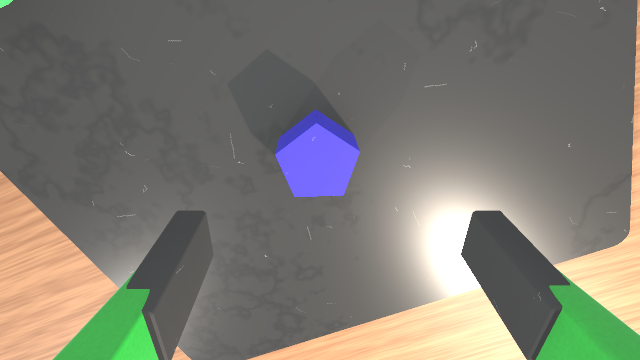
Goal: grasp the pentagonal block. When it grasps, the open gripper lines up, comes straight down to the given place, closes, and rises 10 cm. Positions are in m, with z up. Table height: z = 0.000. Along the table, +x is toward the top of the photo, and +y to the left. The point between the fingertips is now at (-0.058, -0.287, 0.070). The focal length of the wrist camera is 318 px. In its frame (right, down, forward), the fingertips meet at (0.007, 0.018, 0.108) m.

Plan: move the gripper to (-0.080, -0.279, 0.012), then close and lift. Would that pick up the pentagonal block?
No

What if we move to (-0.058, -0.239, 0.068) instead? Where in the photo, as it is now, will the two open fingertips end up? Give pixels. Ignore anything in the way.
(67, 234) and (325, 233)

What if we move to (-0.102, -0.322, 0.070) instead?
(314, 321) and (526, 318)

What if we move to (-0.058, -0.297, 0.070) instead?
(239, 233) and (493, 233)

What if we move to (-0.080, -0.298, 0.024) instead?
(264, 213) and (438, 213)
